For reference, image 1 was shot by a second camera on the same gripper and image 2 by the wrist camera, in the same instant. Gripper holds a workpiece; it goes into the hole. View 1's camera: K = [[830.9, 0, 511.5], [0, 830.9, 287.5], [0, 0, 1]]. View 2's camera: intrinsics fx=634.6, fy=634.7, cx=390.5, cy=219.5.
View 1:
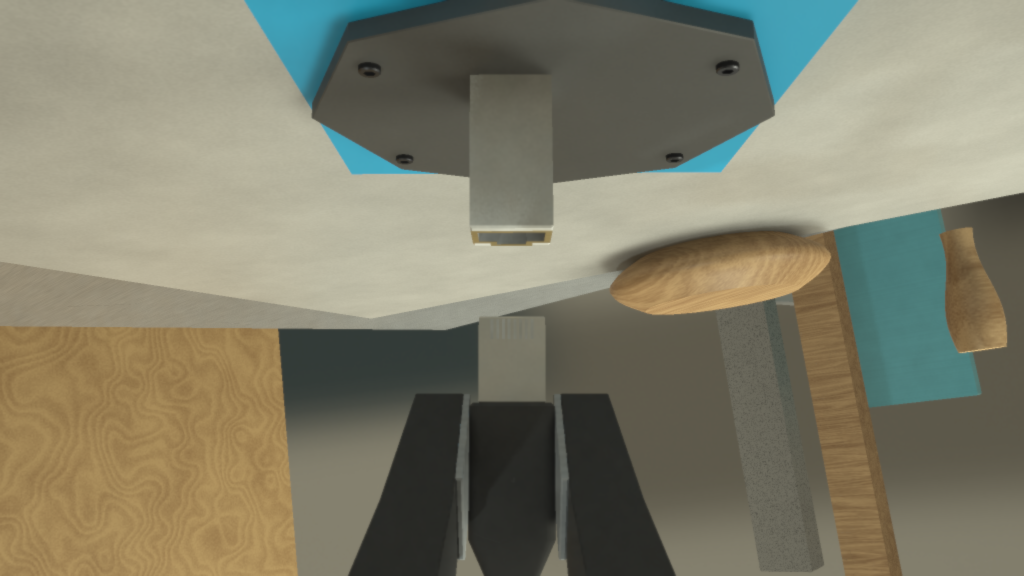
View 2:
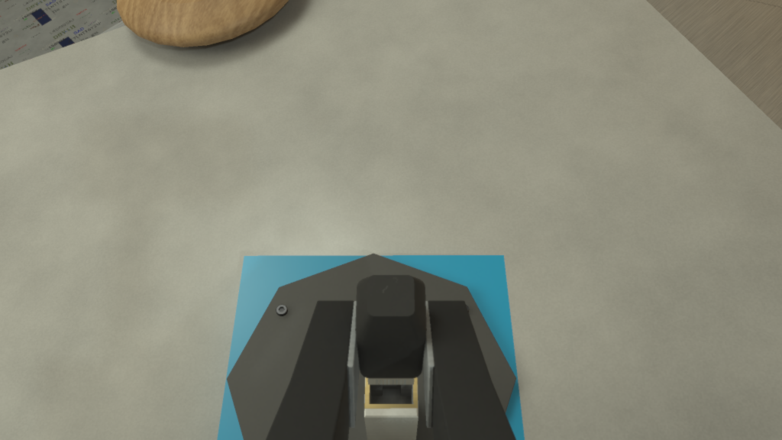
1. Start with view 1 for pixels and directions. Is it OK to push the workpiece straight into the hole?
Yes. It's lined up and straight, so guide it straight in.
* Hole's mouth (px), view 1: (511, 237)
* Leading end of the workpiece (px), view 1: (511, 318)
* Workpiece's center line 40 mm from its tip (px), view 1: (511, 551)
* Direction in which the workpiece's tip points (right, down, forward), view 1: [0.00, -0.99, 0.17]
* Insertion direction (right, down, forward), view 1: [-0.01, -0.99, 0.17]
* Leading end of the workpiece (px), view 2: (391, 372)
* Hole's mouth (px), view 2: (391, 391)
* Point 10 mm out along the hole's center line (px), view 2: (391, 379)
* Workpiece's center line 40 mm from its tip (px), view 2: (391, 302)
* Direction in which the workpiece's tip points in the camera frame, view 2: [0.00, 0.55, 0.83]
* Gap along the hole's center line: 15 mm
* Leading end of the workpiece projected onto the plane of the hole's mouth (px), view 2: (391, 391)
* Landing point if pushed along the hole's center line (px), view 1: (511, 237)
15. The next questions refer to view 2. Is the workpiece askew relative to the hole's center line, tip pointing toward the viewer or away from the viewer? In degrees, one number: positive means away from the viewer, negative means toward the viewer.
0
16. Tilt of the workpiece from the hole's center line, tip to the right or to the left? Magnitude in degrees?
0°
